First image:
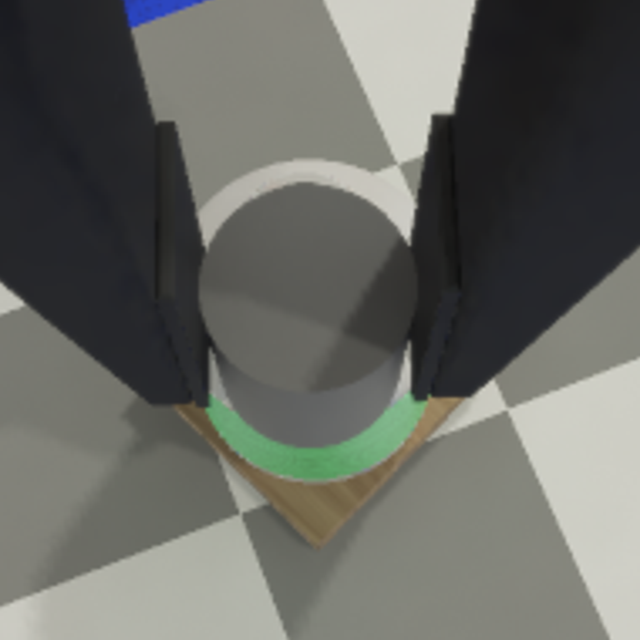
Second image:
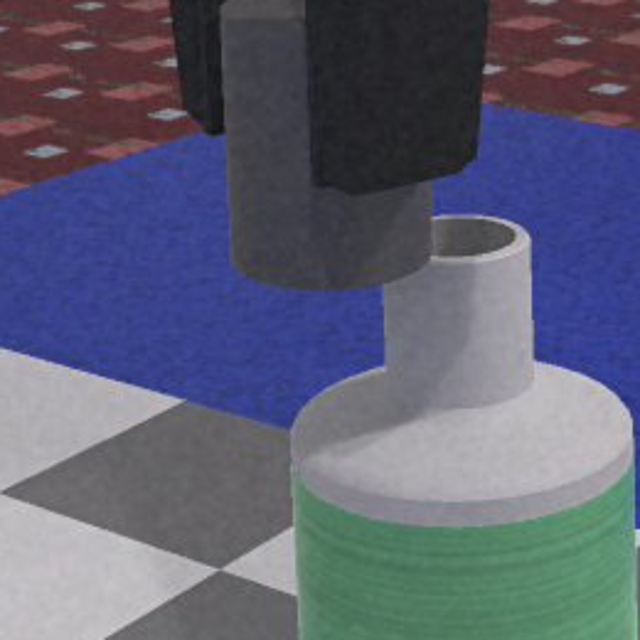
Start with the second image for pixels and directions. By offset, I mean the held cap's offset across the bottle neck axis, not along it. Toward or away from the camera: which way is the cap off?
Toward the camera
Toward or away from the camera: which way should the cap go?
Away from the camera
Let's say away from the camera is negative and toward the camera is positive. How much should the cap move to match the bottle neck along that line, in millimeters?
-9.4 mm
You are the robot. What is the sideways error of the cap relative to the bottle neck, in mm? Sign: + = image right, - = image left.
-14.4 mm
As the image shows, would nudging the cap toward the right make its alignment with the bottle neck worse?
No
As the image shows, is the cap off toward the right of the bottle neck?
No
